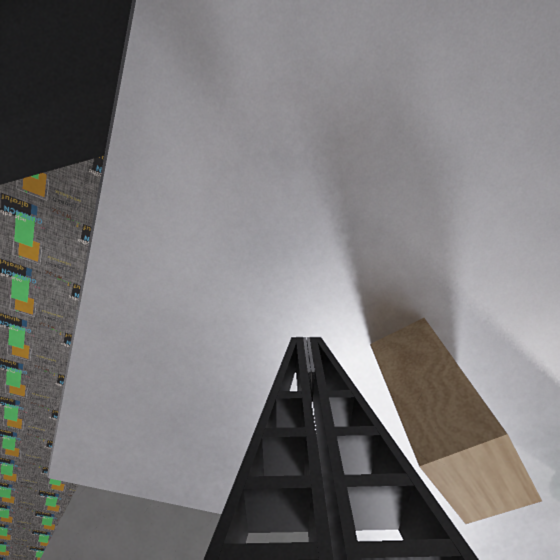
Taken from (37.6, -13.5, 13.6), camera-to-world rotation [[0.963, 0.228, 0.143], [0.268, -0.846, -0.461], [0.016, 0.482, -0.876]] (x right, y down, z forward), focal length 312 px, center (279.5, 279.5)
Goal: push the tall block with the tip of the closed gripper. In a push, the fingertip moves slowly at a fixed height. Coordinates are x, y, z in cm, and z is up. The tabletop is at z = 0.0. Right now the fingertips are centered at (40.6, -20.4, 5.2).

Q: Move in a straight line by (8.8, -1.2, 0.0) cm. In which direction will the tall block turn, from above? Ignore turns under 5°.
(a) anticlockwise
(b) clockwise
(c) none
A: b

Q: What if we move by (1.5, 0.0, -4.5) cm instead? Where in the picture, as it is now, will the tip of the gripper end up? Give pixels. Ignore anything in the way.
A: (327, 293)

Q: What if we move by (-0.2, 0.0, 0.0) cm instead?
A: (301, 350)
